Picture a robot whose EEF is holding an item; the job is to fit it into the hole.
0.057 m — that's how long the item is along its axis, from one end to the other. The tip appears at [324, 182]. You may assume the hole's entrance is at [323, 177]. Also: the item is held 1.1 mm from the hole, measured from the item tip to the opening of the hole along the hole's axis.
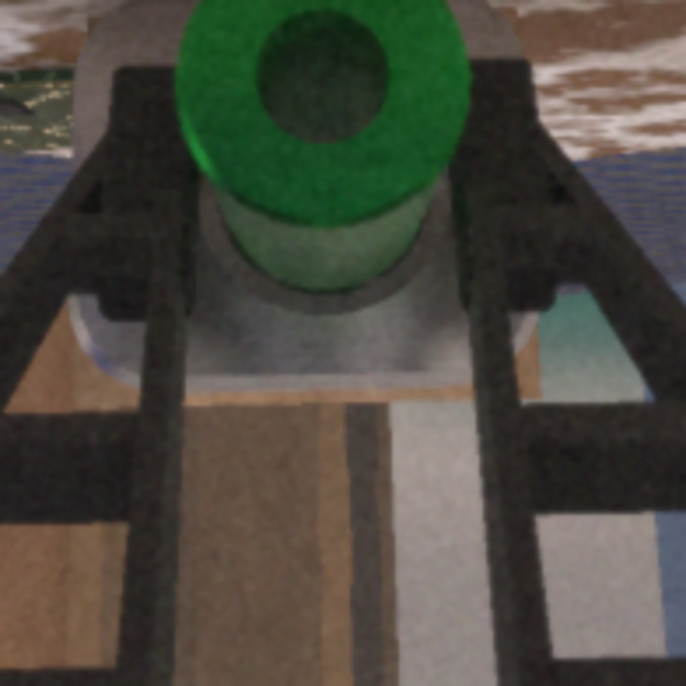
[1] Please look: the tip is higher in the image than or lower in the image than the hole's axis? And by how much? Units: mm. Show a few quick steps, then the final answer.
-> Tip at [324, 182], hole at [323, 177]
Gap along the axis ≈ 1.1 mm
Pushed straight in, it lands at [324, 183]
Its miss has a component of 5.7 px toward the bottom of the picture
Scale that way ≈ 10.09 px/mm
Offset = 5.7 / 10.09 = 0.6 mm
So: 0.6 mm lower
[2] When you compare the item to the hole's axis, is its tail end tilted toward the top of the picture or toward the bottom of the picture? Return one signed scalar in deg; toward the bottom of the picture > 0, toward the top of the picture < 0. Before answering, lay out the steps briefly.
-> Tip at [324, 182]
50 mm back along its center line: [322, 92]
If it were straight, that would be at [322, 92]
The difference has a component of 0.0 px toward the top of the picture
At about 13.73 px/mm, that's 0.0 / 13.73 = 0.0 mm
Its tail end leans asin(0.0 / 50) = 0° that way
So: 0
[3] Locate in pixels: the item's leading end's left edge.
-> [222, 182]
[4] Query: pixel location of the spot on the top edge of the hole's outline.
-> [323, 66]
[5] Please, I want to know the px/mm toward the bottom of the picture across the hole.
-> 10.1
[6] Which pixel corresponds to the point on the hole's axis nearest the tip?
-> [323, 176]
